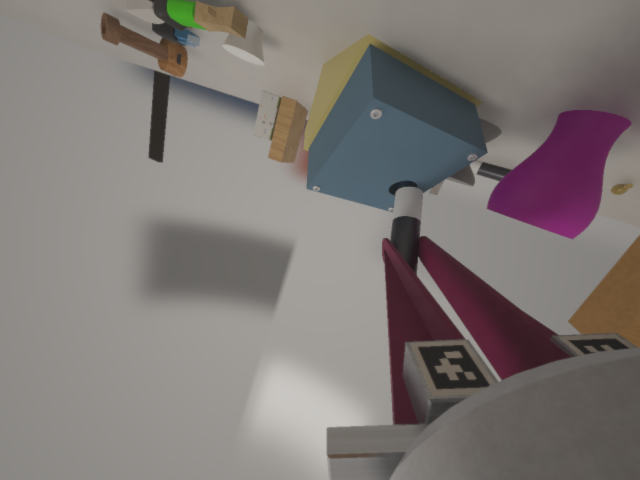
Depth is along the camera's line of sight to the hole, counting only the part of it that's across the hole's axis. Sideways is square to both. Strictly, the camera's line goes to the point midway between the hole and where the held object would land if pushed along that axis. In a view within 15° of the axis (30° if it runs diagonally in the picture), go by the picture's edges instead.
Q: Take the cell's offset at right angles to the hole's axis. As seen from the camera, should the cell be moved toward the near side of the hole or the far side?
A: near

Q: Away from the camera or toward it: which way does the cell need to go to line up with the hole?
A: toward

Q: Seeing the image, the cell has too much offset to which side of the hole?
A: The right

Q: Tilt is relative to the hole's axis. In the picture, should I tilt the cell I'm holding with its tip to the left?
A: Yes

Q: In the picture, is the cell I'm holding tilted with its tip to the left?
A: No

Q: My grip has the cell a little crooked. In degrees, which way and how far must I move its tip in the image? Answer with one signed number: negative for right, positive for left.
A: 10°
